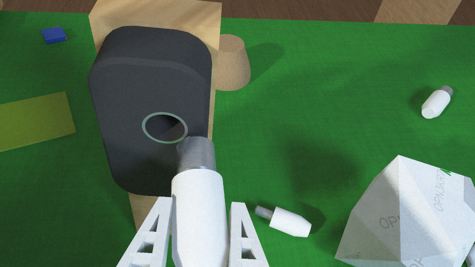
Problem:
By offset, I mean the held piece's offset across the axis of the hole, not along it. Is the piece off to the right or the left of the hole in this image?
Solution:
The right
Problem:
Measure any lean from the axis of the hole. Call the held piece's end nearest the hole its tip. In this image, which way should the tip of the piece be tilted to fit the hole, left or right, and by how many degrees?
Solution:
Right, 8.0 degrees
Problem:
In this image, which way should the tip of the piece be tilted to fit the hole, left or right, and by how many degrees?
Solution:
Right, 8.0 degrees
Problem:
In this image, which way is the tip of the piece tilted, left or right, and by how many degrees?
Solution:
Left, 8.0 degrees
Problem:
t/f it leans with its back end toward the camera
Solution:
false
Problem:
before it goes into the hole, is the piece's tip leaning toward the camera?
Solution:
yes
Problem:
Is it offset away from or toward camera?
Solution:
Away
